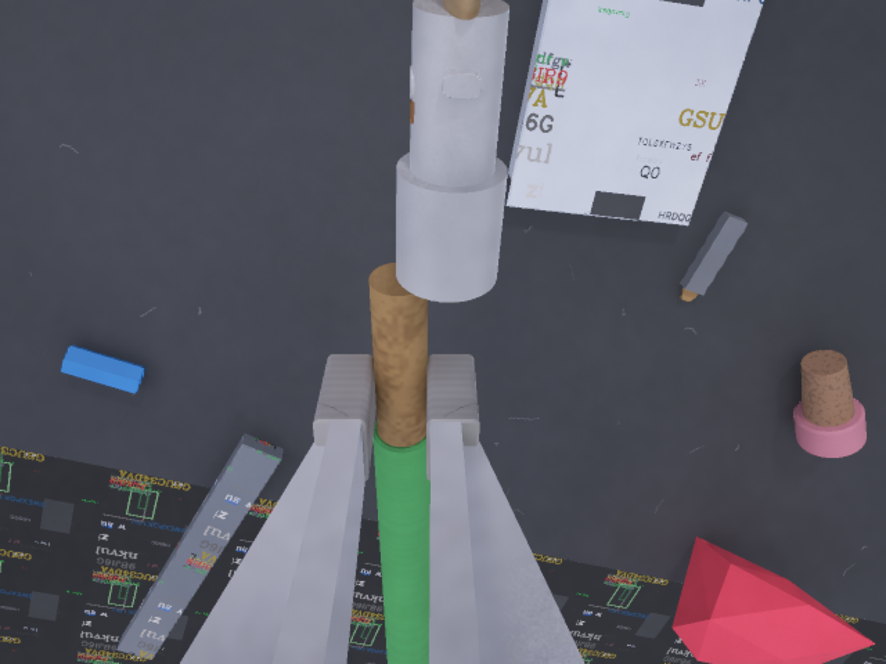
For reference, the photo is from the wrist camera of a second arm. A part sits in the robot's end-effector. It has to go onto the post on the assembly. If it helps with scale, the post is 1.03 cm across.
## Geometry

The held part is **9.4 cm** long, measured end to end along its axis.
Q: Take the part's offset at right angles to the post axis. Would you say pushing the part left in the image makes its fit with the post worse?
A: No
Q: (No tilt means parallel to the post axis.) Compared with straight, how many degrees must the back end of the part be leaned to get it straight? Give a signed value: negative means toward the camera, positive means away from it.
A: -2°
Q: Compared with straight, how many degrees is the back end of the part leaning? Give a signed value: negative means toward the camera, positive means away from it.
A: +2°
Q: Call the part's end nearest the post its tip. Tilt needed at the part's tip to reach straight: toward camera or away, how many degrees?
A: Away, 2°
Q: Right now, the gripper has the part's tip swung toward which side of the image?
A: Left
